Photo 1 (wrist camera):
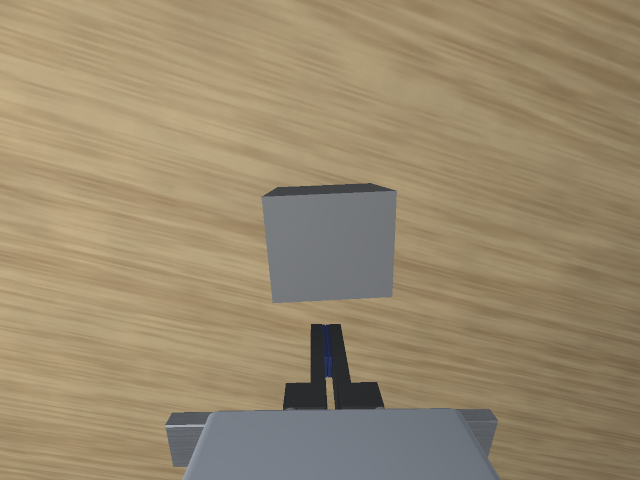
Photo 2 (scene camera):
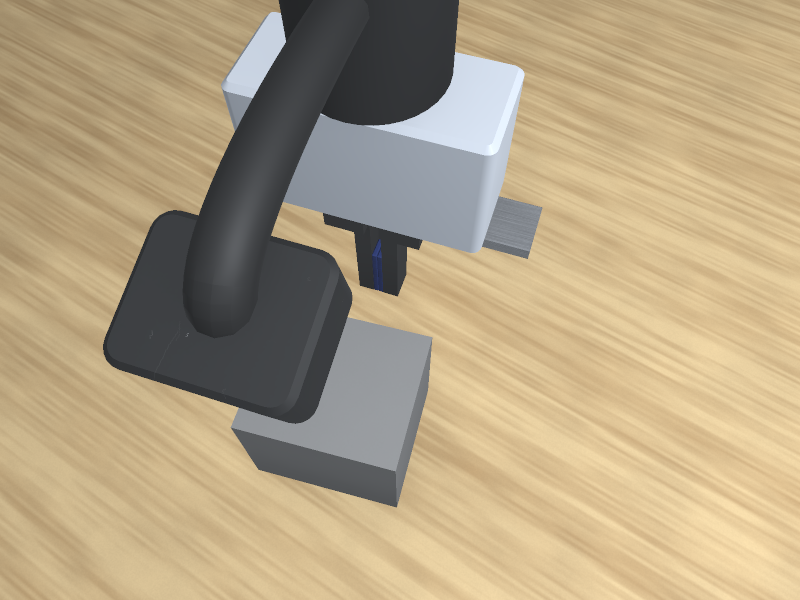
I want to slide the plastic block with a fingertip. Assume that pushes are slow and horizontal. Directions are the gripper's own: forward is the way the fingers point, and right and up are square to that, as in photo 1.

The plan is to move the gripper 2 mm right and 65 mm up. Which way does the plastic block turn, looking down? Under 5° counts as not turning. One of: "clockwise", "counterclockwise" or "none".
none

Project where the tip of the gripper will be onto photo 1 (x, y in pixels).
(331, 237)

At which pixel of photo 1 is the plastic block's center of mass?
(327, 235)

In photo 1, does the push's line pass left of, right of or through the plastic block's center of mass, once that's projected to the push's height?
Through it
